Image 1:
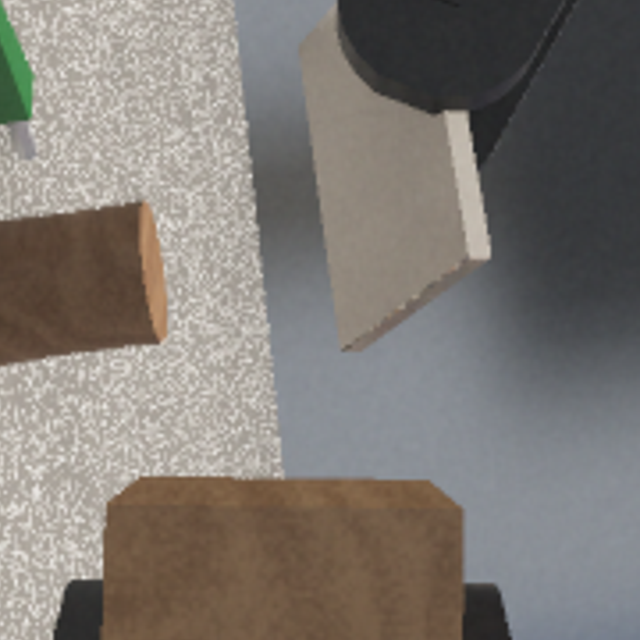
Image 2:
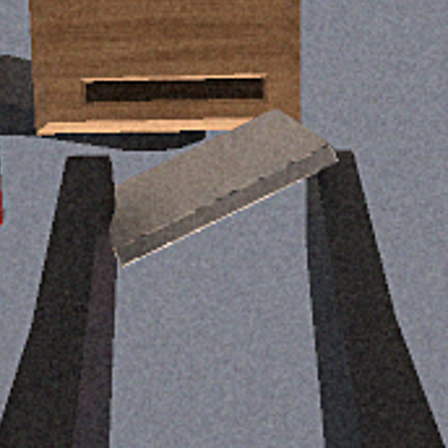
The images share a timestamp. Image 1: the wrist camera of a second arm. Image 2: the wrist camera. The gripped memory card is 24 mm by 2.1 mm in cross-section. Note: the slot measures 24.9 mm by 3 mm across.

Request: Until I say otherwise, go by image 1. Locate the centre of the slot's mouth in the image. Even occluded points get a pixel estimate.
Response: (357, 502)

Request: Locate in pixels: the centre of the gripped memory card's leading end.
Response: (410, 309)

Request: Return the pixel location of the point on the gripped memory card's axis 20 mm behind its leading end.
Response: (378, 99)

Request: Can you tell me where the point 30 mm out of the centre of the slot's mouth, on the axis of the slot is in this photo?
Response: (360, 150)

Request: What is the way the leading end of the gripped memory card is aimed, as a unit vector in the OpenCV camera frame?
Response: [0.13, 0.97, -0.20]

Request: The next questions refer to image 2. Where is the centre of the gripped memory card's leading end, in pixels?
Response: (194, 156)

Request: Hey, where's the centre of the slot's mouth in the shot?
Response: (174, 90)

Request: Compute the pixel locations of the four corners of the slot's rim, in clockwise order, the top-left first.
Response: (84, 82), (264, 78), (264, 99), (86, 103)

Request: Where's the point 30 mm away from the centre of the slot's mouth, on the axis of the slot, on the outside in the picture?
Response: (168, 152)

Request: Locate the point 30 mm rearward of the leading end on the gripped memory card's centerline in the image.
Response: (224, 202)

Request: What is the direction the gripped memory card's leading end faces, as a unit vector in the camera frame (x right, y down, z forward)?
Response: [-0.12, -0.08, 0.99]

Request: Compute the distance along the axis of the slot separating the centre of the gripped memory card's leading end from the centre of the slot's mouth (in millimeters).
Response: 16.8 mm

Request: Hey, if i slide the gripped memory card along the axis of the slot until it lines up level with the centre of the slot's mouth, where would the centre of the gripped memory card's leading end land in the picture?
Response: (194, 121)

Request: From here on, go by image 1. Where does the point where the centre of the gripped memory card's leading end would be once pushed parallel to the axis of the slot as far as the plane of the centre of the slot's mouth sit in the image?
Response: (410, 505)

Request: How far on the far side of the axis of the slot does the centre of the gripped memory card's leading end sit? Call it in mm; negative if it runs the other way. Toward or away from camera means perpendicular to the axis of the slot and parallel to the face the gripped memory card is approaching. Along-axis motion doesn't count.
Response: 3.0

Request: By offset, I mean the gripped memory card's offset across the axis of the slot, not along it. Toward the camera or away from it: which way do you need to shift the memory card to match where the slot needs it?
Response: Toward

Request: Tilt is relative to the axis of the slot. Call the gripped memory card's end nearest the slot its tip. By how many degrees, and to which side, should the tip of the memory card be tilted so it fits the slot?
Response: 8.1° to the left

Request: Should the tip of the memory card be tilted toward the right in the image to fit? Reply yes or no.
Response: no

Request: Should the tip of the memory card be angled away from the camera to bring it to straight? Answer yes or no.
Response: yes

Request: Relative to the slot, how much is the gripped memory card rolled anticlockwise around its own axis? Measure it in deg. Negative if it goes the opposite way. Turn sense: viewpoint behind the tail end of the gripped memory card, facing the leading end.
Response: 23.4

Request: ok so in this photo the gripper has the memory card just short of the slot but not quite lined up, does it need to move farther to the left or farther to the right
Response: farther to the left

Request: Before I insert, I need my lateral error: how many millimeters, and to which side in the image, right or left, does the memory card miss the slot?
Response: 4.3 mm, right

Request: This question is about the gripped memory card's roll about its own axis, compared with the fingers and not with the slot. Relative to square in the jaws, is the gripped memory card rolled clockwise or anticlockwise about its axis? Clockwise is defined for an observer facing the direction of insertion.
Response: Anticlockwise
